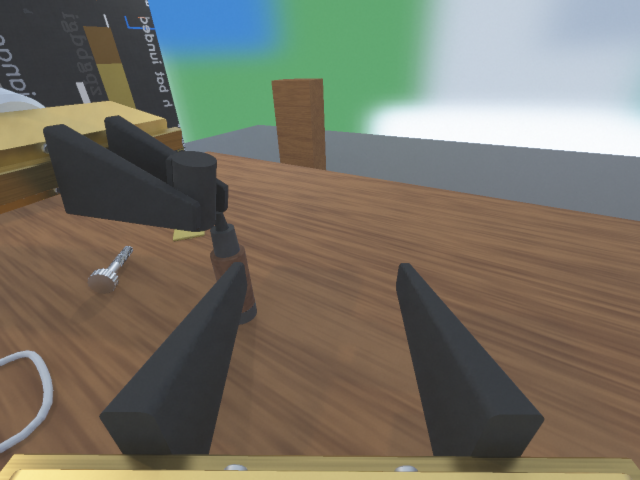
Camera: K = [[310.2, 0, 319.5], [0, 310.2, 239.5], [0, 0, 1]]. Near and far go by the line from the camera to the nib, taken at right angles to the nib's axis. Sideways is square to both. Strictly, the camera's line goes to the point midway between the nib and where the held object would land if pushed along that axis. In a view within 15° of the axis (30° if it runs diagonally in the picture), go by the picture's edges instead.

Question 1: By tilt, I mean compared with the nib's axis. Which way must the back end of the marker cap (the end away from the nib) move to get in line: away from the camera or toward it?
Away from the camera
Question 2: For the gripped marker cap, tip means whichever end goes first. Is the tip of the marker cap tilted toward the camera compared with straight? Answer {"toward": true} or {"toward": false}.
{"toward": false}
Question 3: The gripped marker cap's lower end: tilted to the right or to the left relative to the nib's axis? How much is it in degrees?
12 degrees left
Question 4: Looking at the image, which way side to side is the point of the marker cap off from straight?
Left
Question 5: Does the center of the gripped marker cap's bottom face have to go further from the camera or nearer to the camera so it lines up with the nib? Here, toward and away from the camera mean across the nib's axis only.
further
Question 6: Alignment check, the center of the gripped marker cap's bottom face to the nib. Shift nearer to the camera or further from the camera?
further
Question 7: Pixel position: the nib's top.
(218, 212)
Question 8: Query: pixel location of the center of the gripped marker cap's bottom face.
(196, 222)
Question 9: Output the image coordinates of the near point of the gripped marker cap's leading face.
(197, 232)
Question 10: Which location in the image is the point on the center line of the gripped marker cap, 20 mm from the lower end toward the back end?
(195, 187)
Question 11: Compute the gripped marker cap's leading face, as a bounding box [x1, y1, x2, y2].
[175, 212, 215, 232]
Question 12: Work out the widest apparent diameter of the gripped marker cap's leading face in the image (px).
40
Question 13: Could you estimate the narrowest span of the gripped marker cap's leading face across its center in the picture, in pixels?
20
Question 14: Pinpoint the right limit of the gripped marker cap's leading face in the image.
(215, 221)
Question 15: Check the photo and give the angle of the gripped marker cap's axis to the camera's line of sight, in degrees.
58
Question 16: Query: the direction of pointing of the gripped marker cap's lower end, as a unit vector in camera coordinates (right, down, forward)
[-0.20, 0.82, 0.54]
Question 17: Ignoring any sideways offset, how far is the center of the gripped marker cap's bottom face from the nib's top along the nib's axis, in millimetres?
2 mm
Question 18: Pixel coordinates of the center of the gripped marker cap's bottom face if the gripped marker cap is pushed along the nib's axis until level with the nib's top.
(197, 226)
